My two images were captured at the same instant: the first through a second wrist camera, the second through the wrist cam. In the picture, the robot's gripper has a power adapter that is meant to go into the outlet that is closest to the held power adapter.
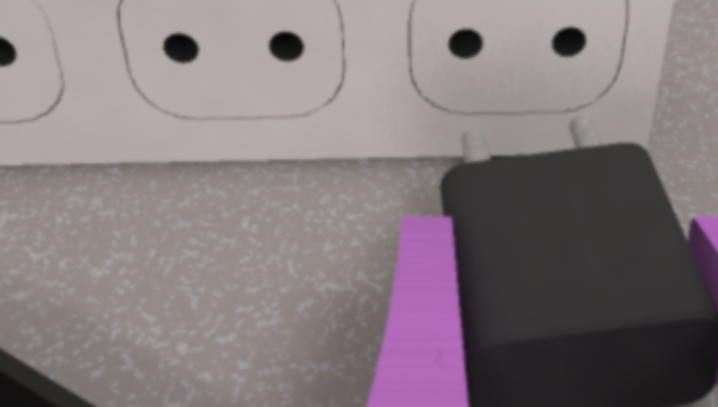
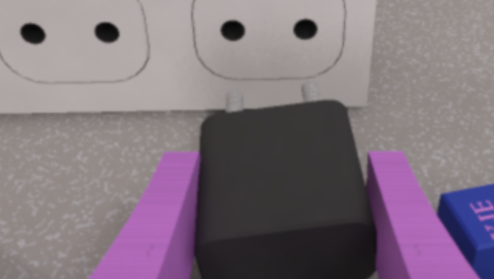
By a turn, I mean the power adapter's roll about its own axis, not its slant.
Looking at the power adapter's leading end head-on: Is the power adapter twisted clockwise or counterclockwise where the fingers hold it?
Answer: clockwise
